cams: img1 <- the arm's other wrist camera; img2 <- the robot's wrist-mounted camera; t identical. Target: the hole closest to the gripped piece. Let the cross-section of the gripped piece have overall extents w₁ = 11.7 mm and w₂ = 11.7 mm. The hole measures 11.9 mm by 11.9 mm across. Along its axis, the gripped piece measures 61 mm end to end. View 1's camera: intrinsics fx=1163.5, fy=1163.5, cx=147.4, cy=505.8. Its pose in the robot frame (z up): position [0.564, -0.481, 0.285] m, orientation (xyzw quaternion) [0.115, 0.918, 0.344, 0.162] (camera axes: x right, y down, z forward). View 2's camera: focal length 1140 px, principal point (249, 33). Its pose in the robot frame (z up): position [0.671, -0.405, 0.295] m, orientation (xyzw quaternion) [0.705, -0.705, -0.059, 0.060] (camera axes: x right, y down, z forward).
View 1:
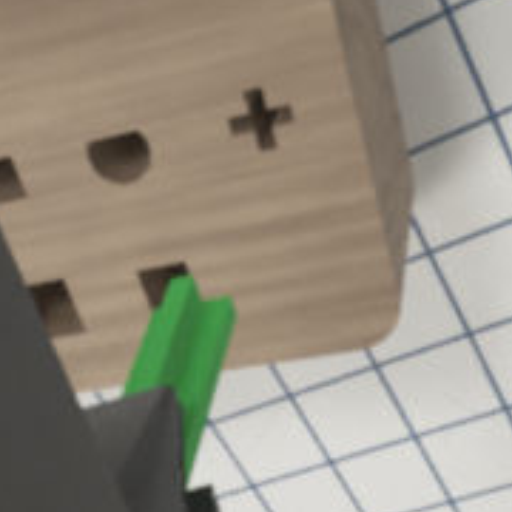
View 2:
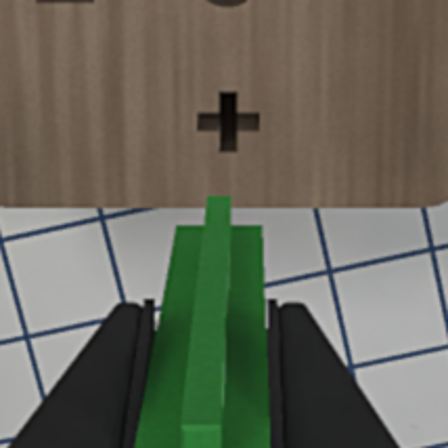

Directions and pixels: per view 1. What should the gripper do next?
It's lined up and straight, so slide it straight in.

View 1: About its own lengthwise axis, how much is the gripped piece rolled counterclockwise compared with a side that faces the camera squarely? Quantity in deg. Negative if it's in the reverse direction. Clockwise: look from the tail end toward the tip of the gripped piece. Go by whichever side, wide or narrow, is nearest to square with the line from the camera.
+33
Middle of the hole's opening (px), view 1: (260, 120)
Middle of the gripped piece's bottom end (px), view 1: (195, 310)
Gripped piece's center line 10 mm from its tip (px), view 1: (182, 350)
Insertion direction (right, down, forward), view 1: [0.22, -0.67, 0.71]
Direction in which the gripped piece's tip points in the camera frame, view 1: [0.21, -0.67, 0.71]
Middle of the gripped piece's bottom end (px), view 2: (219, 236)
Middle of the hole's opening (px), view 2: (227, 122)
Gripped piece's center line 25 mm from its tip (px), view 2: (213, 312)
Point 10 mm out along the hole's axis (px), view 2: (226, 135)
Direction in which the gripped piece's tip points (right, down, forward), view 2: [0.00, -0.17, 0.98]
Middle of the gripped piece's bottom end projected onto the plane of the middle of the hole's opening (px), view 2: (227, 122)
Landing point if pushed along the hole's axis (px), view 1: (261, 120)
